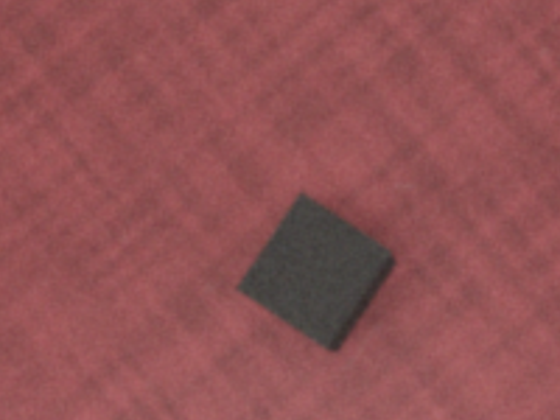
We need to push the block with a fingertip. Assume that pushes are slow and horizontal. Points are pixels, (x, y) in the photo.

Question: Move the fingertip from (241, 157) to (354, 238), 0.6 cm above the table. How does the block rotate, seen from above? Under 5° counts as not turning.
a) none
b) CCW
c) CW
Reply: c
